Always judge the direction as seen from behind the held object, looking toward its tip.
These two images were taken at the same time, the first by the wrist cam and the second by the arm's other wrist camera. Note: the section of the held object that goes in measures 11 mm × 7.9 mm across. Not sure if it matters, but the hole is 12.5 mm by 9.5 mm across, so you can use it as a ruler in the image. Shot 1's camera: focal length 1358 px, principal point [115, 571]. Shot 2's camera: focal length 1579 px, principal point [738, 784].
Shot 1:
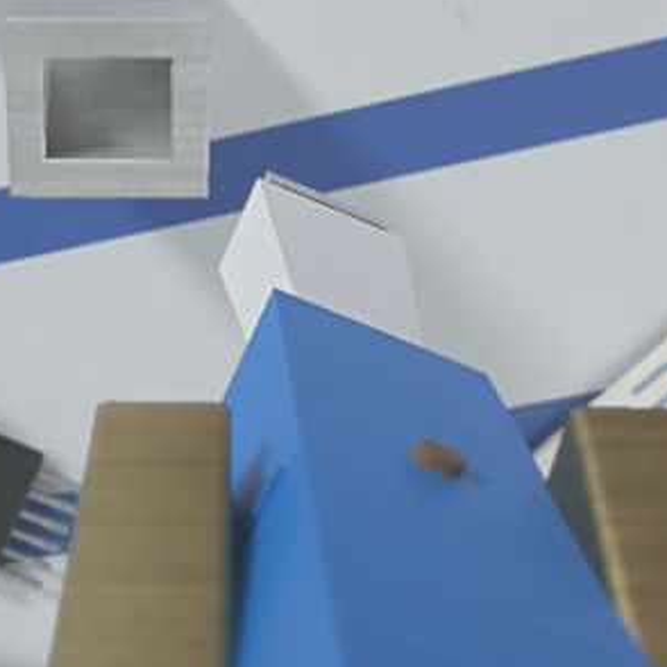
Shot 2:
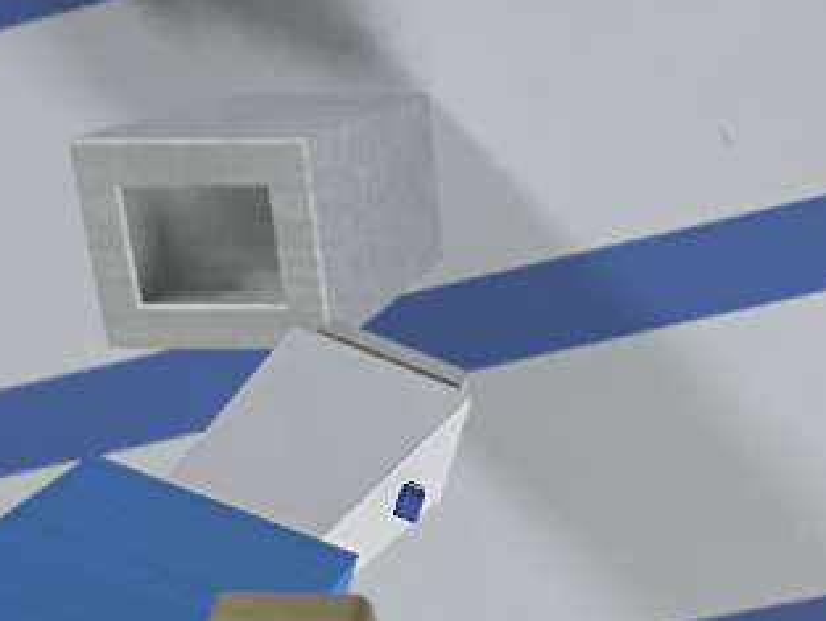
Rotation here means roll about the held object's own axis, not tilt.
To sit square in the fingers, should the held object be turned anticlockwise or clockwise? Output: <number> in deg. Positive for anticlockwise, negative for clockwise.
22

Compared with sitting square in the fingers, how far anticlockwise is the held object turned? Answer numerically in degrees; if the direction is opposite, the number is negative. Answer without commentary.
-22

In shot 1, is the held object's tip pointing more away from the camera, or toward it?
Away
